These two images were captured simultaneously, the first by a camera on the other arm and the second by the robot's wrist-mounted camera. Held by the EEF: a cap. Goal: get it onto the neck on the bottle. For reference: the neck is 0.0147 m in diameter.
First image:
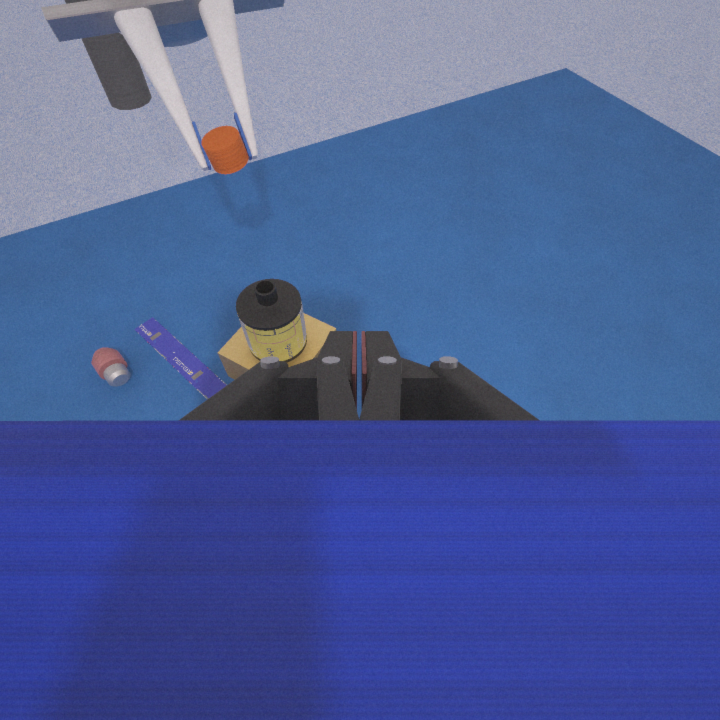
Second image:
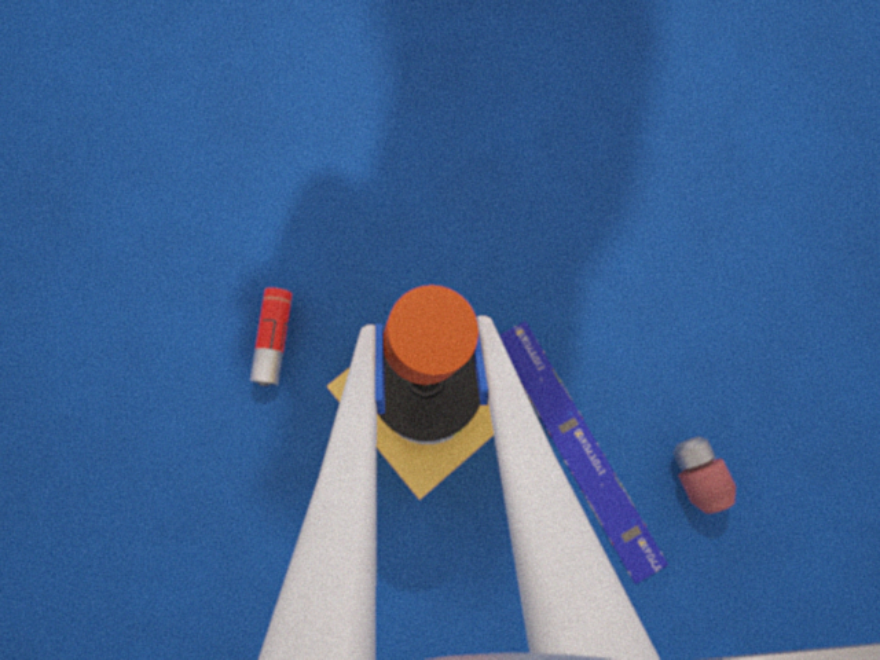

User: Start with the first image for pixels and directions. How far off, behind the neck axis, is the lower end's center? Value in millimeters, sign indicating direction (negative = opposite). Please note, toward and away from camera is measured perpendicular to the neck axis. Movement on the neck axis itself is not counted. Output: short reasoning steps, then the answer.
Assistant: Lower end at (230, 162), neck at (264, 287)
Gap along the axis ≈ 91.4 mm
Pushed straight on, it lands at (261, 283)
Its miss has a component of 4.7 px away from the viewer
Scale that way ≈ 1.05 px/mm
Offset = 4.7 / 1.05 = 4.5 mm
Answer: 4.5
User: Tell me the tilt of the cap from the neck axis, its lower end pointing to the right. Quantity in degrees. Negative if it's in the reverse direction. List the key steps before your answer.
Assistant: Lower end at (230, 162)
10 mm back along its center line: (223, 144)
If it were straight, that would be at (226, 143)
The difference has a component of 3.3 px to the left
At about 2.01 px/mm, that's 3.3 / 2.01 = 1.6 mm
Its top leans asin(1.6 / 10) = 9° that way, so its lower end points to the right
Answer: 9
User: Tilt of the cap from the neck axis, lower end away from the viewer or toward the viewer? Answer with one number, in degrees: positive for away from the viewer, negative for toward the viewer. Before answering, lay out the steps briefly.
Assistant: If it were straight, the cap would be seen about 59° from end-on
It's seen about 57° from end-on
Its top leans 59 - 57 = 2° toward the viewer, so its lower end points away from the viewer
Answer: 2
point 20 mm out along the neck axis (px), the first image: (259, 266)
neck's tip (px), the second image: (426, 376)
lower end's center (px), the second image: (424, 343)
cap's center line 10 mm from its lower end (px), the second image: (430, 333)
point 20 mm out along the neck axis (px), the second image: (424, 368)
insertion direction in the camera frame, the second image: [0.00, 0.21, 0.98]
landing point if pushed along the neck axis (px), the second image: (429, 388)
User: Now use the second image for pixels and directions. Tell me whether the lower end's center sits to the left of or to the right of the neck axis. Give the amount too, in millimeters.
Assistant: 1.3 mm right
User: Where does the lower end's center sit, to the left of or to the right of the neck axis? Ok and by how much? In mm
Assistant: 1.3 mm right
